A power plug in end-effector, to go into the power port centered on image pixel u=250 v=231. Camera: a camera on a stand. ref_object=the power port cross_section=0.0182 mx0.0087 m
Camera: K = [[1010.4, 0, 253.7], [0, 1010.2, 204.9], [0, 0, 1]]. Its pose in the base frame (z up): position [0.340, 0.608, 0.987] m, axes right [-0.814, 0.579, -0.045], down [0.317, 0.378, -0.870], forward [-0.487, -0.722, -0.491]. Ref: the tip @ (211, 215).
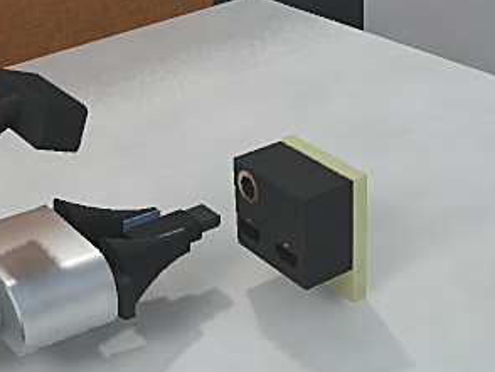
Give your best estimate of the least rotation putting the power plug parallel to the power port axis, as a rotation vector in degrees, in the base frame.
[0, 1, -1]

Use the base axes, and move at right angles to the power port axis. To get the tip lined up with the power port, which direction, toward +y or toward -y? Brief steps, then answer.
Move toward the bottom of the picture ≈ 16.2 mm, along [0.00, 0.57, -0.82]
Move further from the camera ≈ -23.2 mm, along [0.00, -0.82, -0.57]
y: 16.2 × 0.57 + -23.2 × -0.82 = 28.3 mm
Answer: +y

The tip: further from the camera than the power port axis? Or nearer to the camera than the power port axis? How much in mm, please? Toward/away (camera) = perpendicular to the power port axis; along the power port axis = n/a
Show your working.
Tip at (211, 215), power port at (250, 231)
Gap along the axis ≈ 6.8 mm
Pushed straight in, it lands at (221, 211)
Its miss has a component of 19.2 px further from the camera
Scale that way ≈ 0.83 px/mm
Offset = 19.2 / 0.83 = 23.1 mm
Answer: 23.1 mm further

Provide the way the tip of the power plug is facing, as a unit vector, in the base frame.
[-1.00, -0.02, -0.02]

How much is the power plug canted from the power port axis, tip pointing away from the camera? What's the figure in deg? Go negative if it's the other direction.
+1

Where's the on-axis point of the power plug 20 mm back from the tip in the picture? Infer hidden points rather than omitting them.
(182, 227)

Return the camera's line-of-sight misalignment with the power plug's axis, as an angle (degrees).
62

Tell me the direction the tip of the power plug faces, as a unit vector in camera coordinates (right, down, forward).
[0.80, -0.31, 0.51]

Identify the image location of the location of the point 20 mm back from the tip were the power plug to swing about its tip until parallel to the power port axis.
(182, 227)
